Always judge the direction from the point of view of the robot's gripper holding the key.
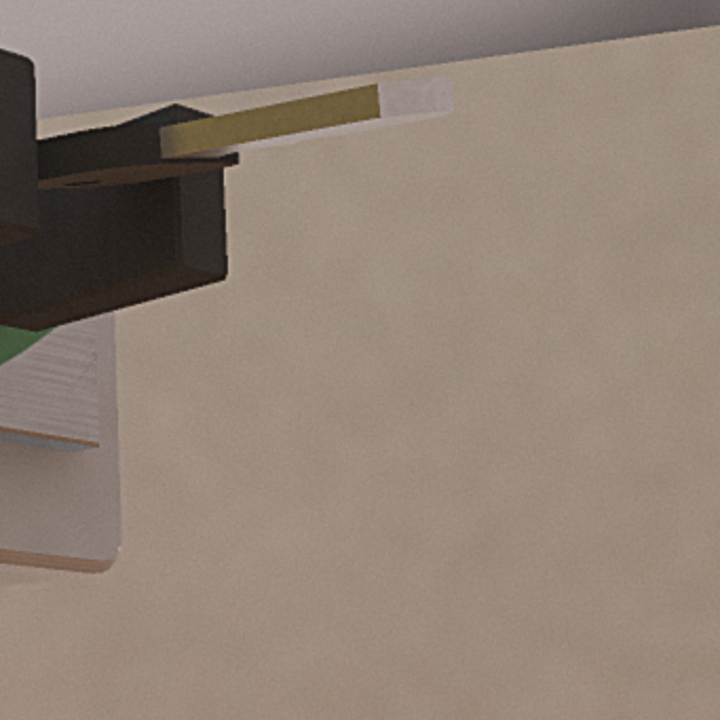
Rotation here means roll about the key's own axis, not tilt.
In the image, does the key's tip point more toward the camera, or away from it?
Toward

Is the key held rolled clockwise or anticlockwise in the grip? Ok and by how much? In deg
12 deg clockwise

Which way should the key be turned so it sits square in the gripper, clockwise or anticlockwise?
Anticlockwise
